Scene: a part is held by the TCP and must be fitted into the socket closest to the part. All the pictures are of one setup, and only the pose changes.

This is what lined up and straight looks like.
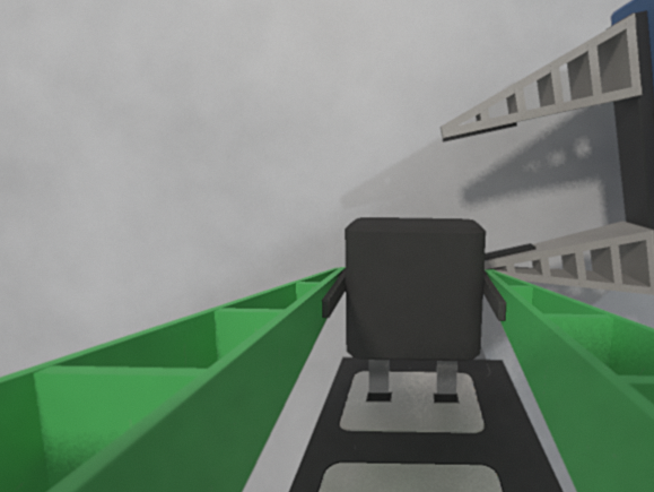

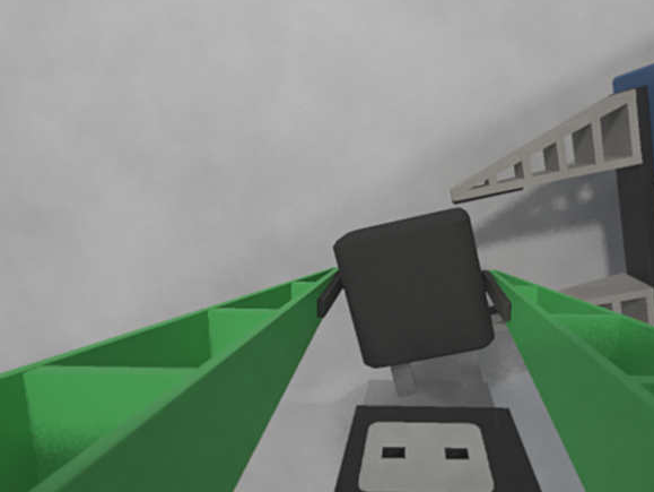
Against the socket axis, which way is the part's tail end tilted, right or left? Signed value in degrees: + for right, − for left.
-14
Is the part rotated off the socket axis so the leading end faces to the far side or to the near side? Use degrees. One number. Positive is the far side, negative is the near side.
1
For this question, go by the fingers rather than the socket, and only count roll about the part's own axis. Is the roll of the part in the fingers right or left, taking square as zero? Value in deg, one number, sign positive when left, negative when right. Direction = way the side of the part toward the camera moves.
3
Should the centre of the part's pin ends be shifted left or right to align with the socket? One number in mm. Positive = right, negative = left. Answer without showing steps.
-4.7
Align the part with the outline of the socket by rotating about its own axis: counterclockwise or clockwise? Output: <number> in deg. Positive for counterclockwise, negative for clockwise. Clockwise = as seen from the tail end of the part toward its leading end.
3
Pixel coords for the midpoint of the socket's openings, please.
(425, 453)
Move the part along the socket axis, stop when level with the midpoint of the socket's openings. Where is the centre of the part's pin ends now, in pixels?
(438, 461)
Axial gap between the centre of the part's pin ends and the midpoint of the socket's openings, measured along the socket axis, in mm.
26.7 mm

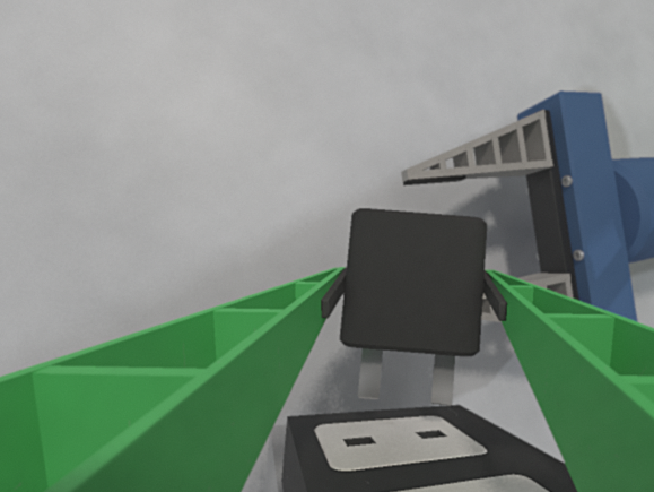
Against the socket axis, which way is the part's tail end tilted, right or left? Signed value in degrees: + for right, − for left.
2
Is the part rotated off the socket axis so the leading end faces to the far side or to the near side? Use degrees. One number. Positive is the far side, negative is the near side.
2
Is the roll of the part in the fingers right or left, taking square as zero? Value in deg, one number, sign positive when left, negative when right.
0
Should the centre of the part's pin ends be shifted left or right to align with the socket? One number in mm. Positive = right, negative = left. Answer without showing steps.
-2.0
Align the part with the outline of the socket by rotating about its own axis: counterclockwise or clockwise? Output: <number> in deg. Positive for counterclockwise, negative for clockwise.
22
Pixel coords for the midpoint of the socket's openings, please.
(396, 437)
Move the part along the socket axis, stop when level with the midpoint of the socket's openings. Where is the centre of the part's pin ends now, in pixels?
(403, 433)
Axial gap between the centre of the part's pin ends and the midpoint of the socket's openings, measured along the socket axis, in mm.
9.4 mm

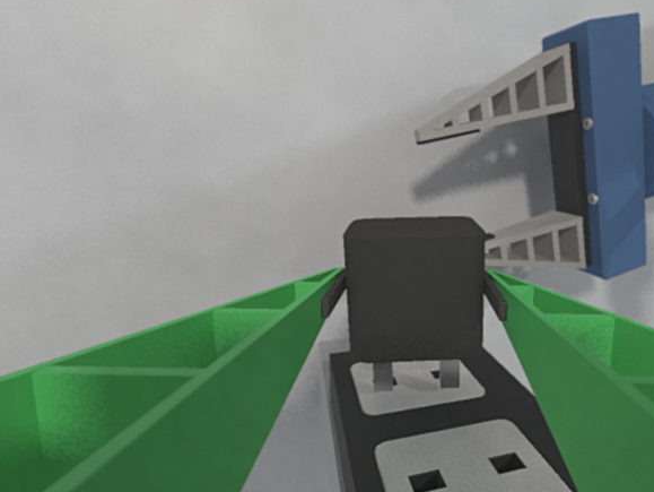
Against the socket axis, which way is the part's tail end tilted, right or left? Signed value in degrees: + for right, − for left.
-2
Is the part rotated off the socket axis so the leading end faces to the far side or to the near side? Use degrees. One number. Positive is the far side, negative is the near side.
3
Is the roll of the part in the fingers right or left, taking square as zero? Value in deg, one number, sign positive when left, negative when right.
-3
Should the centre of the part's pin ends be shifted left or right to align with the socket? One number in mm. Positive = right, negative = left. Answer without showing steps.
-0.7
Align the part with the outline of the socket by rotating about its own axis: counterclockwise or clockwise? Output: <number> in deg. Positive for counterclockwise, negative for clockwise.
14
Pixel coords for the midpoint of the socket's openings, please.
(414, 377)
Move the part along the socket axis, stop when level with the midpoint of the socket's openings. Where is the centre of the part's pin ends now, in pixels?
(416, 395)
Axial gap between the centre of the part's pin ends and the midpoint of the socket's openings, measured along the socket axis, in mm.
2.9 mm
